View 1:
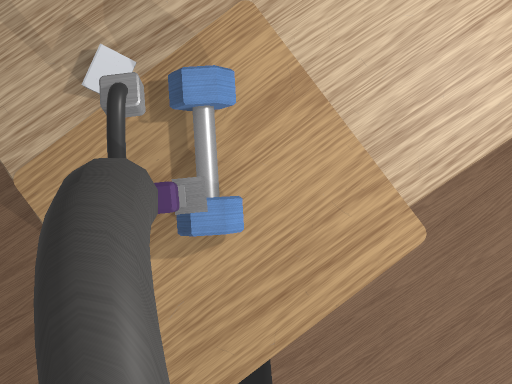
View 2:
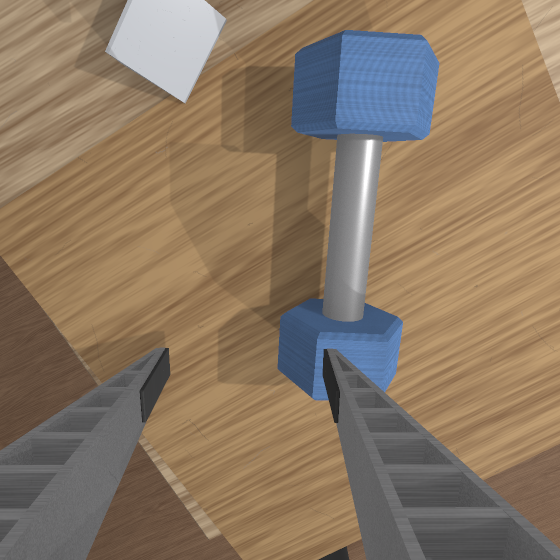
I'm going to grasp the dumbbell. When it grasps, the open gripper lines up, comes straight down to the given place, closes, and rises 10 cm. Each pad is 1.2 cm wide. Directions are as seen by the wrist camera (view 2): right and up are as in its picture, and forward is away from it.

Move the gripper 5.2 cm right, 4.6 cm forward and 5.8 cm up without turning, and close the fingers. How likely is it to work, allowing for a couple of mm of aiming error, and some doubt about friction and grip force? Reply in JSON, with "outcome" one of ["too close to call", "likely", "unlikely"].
{"outcome": "unlikely"}

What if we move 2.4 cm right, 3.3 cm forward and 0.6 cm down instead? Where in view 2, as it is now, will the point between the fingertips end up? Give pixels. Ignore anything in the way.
(298, 360)

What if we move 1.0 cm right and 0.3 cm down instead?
(270, 369)

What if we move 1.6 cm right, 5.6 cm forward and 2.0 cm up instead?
(283, 306)

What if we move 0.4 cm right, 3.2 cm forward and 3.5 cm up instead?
(260, 279)
